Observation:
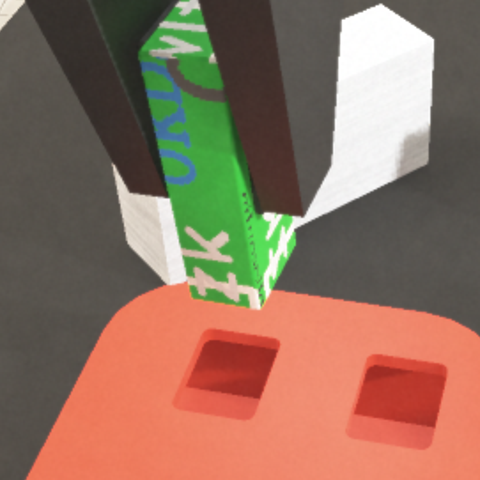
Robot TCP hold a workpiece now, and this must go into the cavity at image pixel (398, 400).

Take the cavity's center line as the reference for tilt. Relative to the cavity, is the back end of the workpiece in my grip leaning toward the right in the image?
No
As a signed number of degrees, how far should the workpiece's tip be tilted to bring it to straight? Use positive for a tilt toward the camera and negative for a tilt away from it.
-2°
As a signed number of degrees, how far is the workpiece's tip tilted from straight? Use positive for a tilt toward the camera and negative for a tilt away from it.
+2°
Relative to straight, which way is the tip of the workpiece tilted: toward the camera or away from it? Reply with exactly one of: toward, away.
toward
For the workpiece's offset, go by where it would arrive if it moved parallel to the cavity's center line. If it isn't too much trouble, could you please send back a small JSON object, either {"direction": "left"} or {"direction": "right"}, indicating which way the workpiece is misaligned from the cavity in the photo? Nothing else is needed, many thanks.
{"direction": "left"}
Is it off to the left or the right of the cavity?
left
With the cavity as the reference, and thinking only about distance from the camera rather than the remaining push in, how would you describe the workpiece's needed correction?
Closer to the camera
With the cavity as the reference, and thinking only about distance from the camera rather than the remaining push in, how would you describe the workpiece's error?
Further from the camera than the target
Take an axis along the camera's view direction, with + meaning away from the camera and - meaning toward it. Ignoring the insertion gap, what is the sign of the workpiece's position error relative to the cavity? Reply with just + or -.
+
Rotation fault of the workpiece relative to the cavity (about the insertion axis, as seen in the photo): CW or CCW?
CW
